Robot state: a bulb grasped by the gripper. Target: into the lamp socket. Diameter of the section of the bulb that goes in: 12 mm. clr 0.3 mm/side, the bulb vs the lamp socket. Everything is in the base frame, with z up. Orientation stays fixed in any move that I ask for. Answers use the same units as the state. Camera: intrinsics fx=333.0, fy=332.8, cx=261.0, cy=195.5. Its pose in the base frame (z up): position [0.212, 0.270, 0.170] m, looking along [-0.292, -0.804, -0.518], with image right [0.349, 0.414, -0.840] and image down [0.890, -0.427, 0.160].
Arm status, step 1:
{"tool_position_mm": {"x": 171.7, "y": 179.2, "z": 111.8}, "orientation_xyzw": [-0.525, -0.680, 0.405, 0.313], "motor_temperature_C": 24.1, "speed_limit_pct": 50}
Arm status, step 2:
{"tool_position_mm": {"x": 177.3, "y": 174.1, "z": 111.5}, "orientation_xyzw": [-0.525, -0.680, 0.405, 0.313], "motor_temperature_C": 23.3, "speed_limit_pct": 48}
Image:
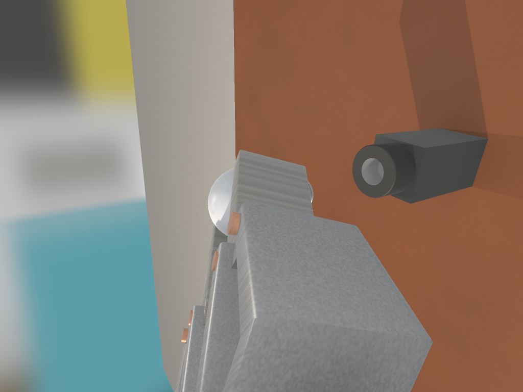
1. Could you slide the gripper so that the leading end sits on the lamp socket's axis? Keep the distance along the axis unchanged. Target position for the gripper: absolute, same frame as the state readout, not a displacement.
{"x": 173.2, "y": 172.8, "z": 111.5}
